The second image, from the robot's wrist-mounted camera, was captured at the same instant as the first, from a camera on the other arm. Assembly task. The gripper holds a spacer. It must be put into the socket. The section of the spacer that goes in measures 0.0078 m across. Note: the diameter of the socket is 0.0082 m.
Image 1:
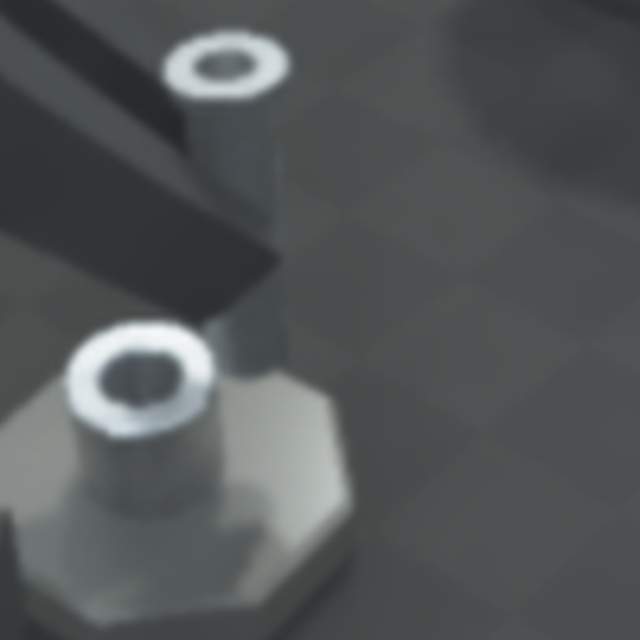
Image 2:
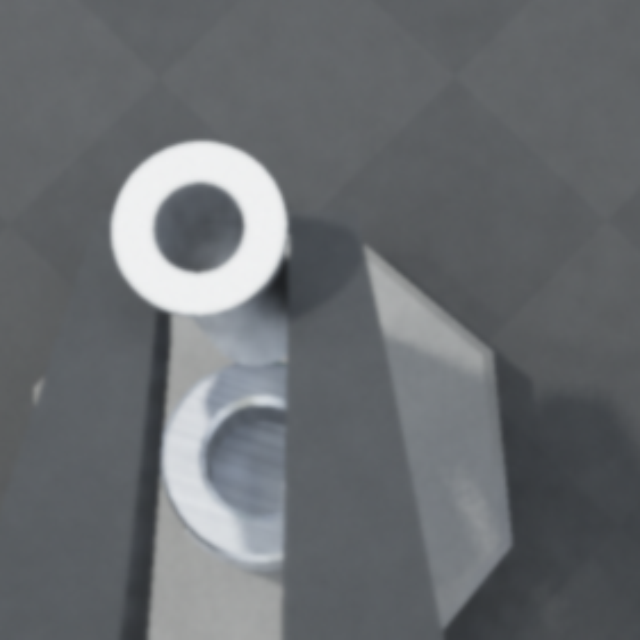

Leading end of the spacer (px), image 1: (248, 354)
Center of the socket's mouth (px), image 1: (140, 375)
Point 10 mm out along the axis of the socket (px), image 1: (129, 297)
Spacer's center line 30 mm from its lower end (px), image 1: (226, 84)
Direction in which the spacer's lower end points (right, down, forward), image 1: [0.00, 0.79, 0.62]
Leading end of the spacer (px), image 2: (256, 312)
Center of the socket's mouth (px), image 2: (260, 458)
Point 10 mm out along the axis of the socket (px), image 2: (257, 443)
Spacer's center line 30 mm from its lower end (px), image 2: (202, 233)
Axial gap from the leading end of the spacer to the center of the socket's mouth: 2 mm
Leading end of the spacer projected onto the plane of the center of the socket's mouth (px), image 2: (257, 316)
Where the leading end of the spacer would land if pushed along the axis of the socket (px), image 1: (249, 366)
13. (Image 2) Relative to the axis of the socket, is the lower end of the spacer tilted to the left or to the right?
Right
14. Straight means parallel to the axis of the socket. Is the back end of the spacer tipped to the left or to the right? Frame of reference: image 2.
left
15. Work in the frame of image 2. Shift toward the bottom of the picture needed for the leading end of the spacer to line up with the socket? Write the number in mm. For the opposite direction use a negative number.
11
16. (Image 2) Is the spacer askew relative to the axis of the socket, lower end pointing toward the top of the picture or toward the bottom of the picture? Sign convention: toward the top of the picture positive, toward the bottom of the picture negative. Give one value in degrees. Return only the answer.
0
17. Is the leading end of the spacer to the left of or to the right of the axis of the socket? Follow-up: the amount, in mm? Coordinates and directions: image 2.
0 mm
